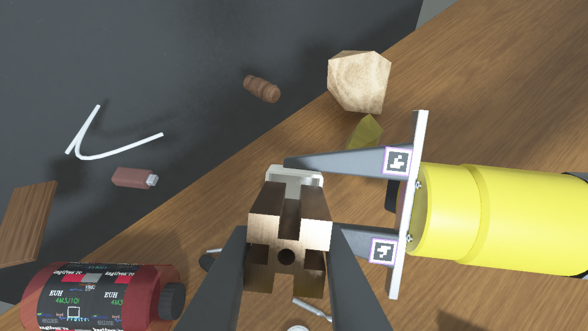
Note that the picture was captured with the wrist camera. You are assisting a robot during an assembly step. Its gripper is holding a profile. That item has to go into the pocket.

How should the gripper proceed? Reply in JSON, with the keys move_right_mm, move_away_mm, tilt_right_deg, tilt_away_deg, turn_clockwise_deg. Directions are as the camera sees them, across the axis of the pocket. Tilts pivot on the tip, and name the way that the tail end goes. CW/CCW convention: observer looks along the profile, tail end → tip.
{"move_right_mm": 0.0, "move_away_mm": -0.2, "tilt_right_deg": 0, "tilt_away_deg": 0, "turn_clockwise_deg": 0}
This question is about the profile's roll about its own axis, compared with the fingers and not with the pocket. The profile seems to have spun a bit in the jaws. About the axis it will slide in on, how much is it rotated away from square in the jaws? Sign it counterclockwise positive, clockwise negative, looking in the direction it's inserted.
-7°
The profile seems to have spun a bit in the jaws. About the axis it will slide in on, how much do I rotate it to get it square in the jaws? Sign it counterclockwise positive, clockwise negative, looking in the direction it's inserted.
7°
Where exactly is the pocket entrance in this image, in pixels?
(292, 200)
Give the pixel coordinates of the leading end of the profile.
(290, 210)
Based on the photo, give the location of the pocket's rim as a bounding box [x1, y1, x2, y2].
[264, 173, 319, 227]
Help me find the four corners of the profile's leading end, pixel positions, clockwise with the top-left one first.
(265, 180), (321, 186), (315, 239), (261, 233)
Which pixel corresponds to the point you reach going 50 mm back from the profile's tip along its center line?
(287, 249)
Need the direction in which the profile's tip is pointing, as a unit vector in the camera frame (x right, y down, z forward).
[0.02, -0.15, 0.99]
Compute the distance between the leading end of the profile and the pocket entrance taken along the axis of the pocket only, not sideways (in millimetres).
20.2 mm
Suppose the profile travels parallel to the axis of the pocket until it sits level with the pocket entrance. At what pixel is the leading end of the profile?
(291, 200)
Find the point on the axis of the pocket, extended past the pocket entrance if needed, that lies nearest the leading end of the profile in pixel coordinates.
(290, 210)
